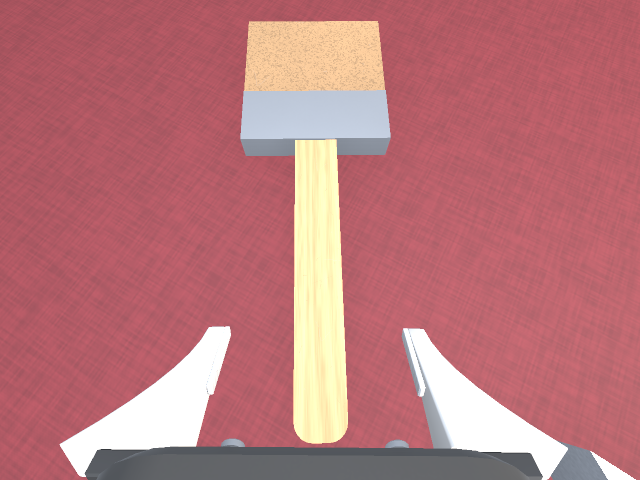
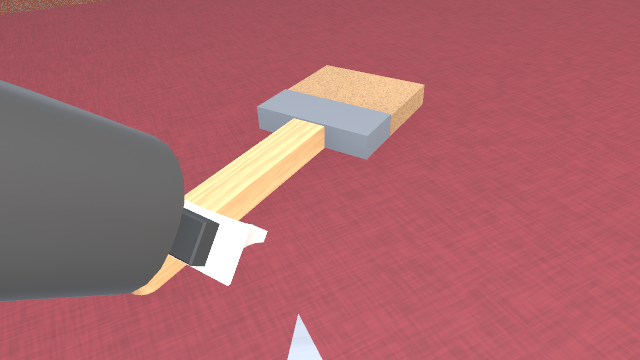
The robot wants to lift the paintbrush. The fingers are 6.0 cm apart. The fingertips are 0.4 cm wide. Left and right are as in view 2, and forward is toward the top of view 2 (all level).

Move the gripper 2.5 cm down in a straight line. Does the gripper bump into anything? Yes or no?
Yes
